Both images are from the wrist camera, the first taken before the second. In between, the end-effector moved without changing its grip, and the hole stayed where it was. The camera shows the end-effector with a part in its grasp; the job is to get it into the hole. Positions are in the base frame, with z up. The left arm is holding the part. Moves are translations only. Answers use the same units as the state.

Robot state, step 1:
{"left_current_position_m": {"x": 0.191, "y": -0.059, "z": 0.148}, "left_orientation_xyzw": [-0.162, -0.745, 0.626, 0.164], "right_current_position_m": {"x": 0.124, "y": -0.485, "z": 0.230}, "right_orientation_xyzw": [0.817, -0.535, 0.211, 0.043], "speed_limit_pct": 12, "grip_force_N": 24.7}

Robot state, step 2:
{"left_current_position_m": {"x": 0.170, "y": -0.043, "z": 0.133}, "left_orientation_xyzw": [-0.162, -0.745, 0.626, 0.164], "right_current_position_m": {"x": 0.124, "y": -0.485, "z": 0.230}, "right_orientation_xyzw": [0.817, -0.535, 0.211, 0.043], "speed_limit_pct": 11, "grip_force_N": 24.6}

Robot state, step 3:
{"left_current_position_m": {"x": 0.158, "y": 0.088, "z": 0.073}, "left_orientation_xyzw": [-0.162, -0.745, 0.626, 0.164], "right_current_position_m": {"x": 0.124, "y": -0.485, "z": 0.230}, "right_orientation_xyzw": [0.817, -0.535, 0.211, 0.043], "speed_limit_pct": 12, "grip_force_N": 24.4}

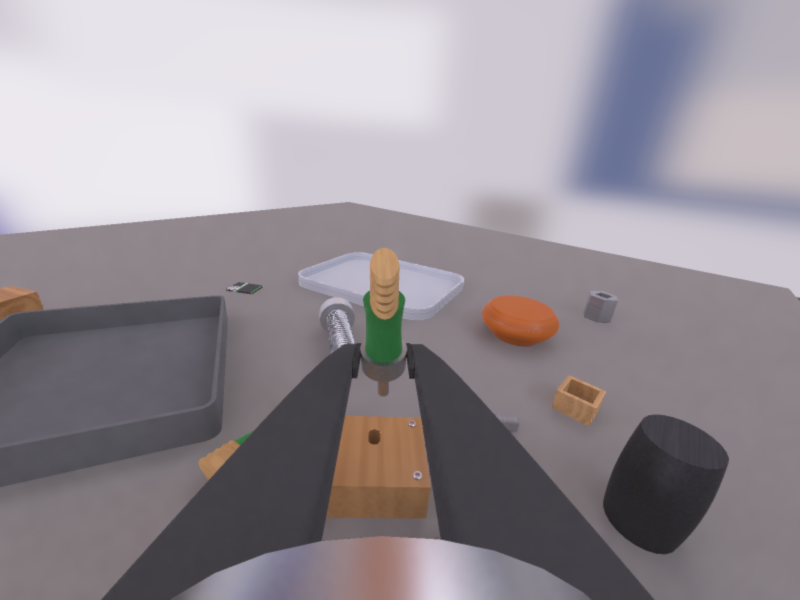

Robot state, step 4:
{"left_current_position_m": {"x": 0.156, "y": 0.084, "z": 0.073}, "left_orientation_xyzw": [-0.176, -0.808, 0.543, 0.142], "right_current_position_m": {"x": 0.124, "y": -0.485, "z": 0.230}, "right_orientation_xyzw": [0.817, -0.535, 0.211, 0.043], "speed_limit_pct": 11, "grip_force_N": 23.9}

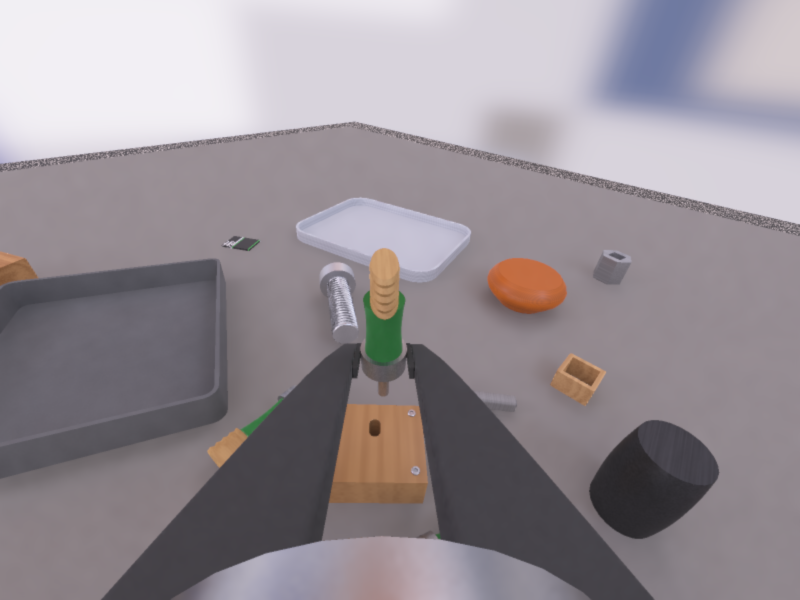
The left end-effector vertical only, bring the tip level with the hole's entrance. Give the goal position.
{"x": 0.156, "y": 0.084, "z": 0.045}

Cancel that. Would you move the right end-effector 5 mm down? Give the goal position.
{"x": 0.124, "y": -0.485, "z": 0.225}

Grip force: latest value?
23.9 N

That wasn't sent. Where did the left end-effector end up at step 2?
{"x": 0.170, "y": -0.043, "z": 0.133}
